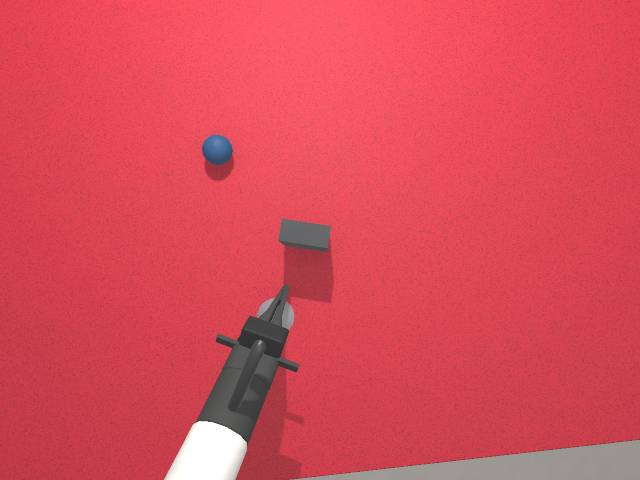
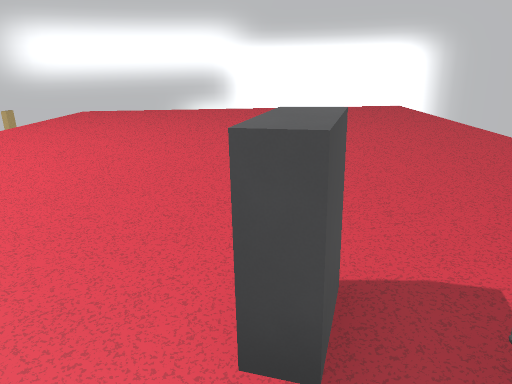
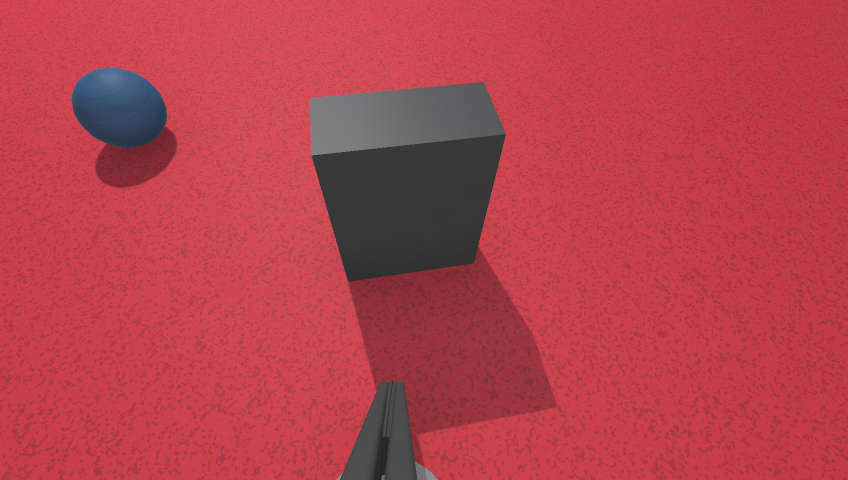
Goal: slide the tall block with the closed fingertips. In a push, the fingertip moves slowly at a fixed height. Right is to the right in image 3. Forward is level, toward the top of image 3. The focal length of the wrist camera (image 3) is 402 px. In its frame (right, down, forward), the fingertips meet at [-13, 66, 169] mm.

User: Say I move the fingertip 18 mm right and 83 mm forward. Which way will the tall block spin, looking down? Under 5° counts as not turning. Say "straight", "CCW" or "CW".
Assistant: CCW
